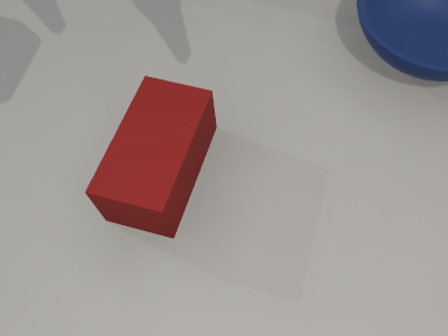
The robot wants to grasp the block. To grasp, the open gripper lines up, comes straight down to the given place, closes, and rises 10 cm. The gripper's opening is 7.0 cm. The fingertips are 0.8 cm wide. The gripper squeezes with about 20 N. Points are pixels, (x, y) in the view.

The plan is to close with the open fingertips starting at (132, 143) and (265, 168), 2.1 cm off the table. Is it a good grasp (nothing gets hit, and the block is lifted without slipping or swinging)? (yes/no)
no
